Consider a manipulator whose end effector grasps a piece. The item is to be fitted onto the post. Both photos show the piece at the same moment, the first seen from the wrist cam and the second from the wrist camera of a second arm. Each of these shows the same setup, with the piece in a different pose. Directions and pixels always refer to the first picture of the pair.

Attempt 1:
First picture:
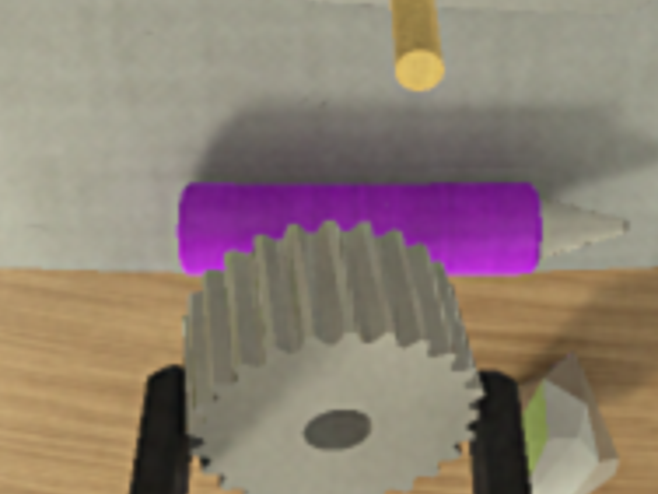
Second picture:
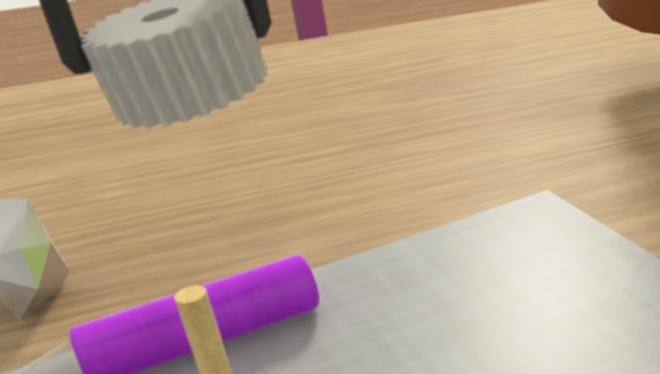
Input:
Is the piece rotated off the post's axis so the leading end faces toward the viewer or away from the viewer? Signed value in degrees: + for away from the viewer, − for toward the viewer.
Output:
-1

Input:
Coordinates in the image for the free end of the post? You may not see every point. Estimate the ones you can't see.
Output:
(419, 70)

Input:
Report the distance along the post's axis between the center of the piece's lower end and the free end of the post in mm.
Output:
30.7 mm

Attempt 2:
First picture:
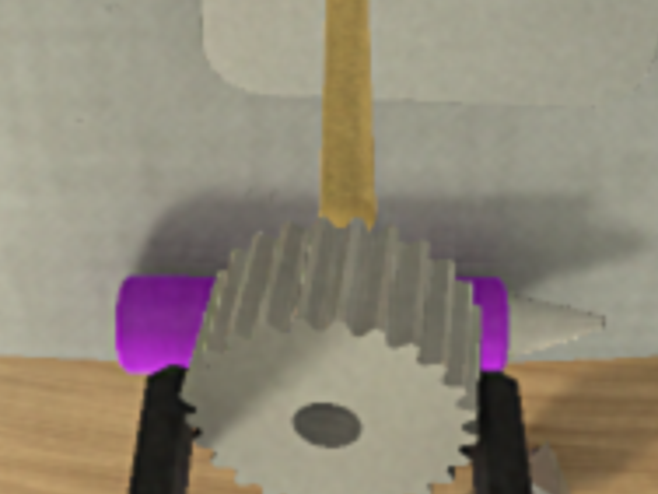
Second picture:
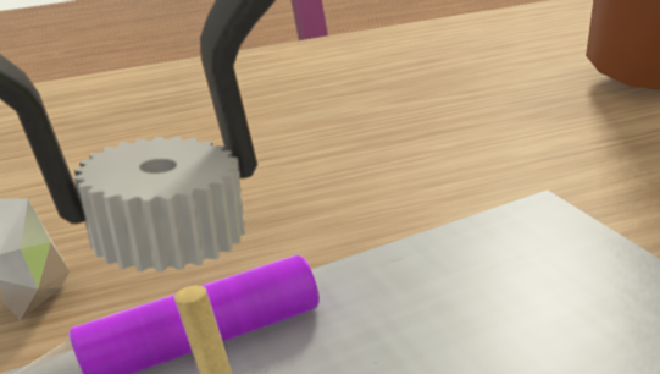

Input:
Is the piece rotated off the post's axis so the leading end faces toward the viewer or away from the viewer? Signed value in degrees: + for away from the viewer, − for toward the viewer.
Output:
4

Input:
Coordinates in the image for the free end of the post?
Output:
(347, 216)

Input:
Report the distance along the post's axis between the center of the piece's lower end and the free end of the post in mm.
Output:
9.8 mm

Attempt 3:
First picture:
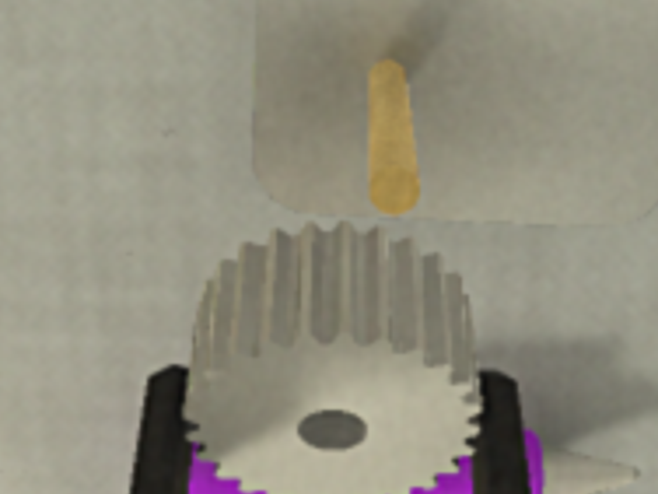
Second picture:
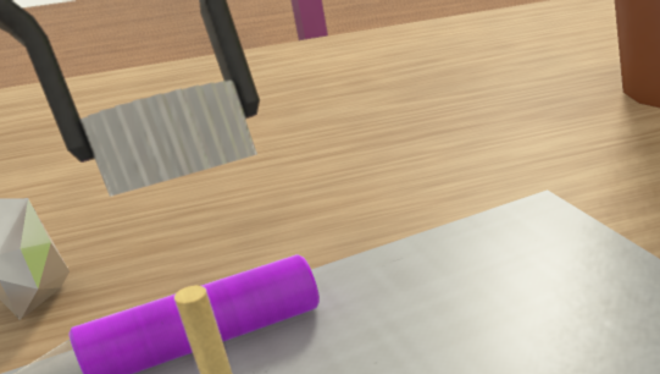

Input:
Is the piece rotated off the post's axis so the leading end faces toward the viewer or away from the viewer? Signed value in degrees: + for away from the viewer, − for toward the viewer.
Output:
-22

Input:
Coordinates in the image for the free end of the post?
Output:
(394, 190)

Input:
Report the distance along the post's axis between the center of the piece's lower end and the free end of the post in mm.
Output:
17.9 mm

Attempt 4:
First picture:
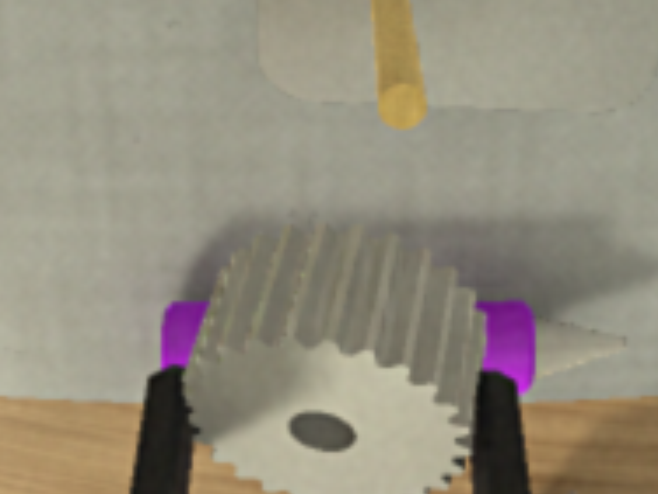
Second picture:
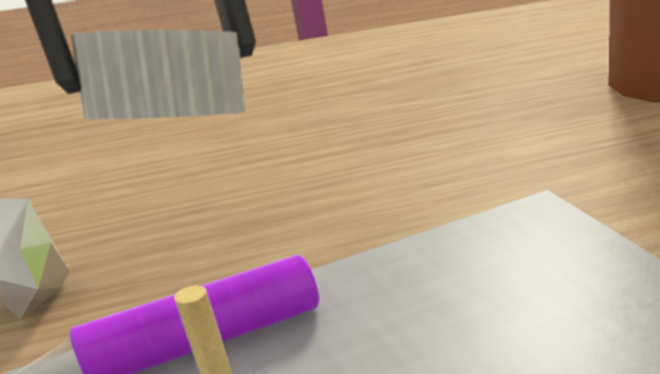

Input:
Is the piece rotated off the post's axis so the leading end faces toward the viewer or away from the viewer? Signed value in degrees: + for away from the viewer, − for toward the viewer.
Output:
-14

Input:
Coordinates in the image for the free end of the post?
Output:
(402, 107)

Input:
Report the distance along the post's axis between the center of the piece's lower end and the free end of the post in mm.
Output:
27.2 mm

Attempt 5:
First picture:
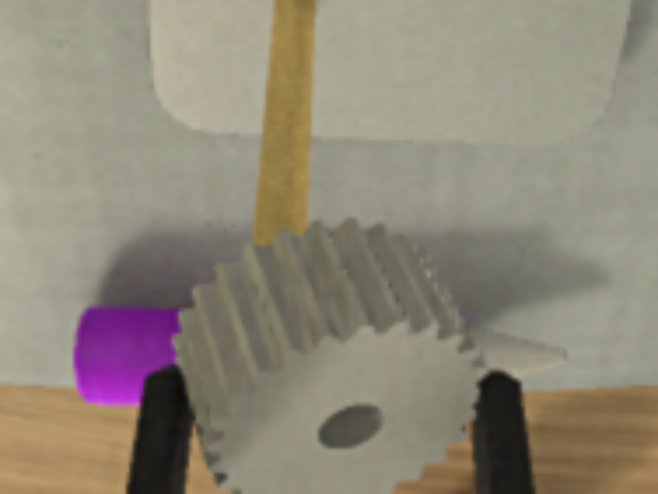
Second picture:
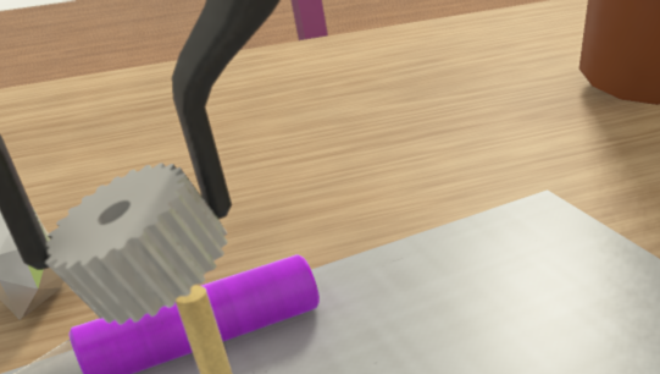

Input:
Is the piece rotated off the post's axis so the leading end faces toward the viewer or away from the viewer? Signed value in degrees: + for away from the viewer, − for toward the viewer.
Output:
2

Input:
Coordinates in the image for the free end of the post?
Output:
(277, 274)

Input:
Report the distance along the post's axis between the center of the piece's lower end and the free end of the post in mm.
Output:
6.2 mm
